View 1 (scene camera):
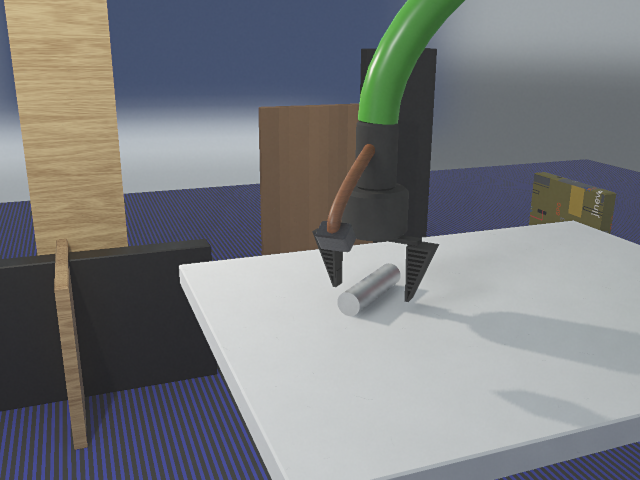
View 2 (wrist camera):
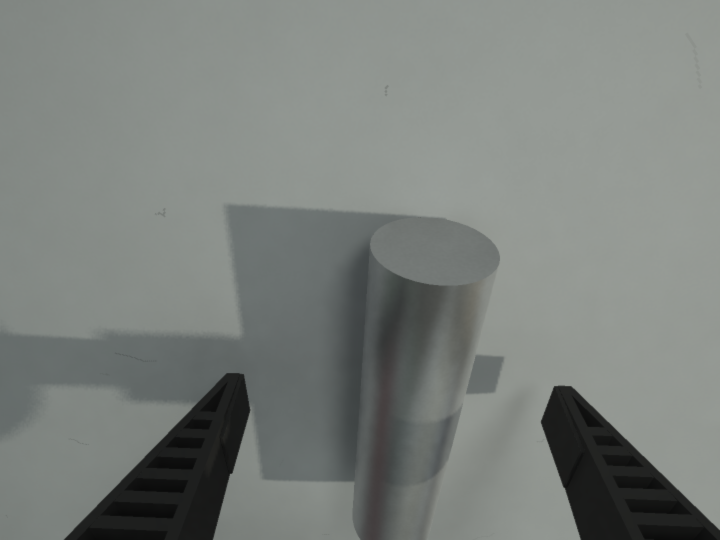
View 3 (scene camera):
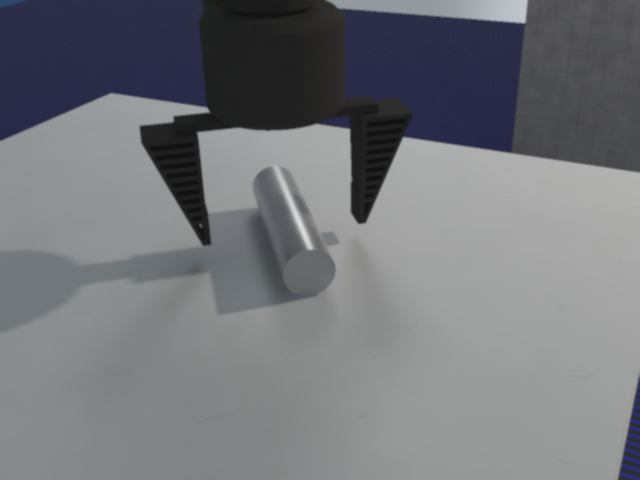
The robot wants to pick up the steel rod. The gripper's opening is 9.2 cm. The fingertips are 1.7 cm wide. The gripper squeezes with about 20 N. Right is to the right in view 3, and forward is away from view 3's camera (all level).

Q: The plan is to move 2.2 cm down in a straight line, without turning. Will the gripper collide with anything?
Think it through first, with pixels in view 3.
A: Path of the gripper's tip: (283, 228) to (285, 259)
Height above the table: 1.2 cm to -1.1 cm
After 1.2 cm, a finger hits the table at (351, 229).
Answer: Yes
